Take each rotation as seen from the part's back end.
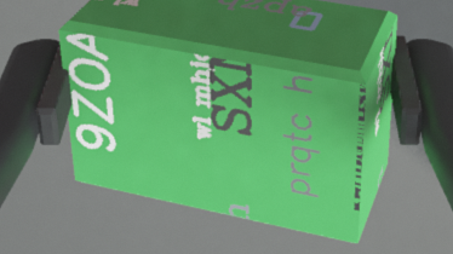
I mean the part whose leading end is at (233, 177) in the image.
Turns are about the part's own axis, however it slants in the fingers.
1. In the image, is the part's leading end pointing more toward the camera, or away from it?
away
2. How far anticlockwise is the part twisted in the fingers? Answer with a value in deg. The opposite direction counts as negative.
-18
